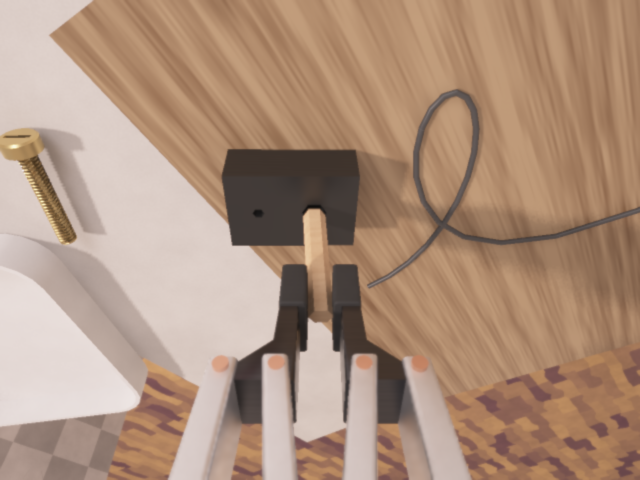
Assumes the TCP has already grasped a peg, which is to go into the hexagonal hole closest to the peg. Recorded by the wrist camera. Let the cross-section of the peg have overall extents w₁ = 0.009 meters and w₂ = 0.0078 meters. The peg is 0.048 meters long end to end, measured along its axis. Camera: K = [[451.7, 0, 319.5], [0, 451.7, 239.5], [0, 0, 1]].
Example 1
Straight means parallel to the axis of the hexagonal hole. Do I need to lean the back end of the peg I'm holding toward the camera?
Yes.

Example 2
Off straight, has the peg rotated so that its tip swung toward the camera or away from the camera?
Toward the camera

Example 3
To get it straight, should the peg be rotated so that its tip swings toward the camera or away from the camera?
Away from the camera

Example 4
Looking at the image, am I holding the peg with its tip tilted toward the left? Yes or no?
Yes

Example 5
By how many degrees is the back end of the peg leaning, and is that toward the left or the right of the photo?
1.7°, toward the right.

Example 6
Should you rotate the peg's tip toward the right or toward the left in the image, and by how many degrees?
Toward the right, 1.7°
